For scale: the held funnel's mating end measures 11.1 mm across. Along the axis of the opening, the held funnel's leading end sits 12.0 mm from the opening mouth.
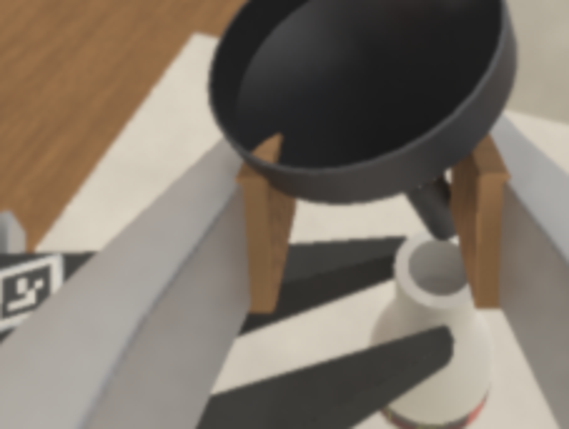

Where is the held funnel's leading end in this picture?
[445, 224]

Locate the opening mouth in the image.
[440, 266]

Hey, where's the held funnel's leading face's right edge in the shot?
[462, 224]

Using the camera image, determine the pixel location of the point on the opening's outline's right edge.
[472, 271]

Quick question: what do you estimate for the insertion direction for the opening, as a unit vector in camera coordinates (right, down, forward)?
[0.01, 0.71, 0.70]

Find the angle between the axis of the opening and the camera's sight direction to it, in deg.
31°

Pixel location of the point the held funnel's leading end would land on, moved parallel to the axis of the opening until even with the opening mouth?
[442, 251]

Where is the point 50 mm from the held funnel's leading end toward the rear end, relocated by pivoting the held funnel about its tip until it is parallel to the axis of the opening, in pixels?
[461, 76]

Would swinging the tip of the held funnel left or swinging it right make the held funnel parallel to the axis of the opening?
left

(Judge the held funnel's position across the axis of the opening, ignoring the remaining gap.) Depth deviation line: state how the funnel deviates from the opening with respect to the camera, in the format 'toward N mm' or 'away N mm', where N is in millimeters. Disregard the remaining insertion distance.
away 4.6 mm

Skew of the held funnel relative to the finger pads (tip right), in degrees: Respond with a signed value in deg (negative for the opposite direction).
18

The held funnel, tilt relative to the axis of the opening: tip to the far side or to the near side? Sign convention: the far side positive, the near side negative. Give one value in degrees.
8

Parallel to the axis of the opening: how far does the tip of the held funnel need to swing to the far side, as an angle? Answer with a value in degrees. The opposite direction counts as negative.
-8
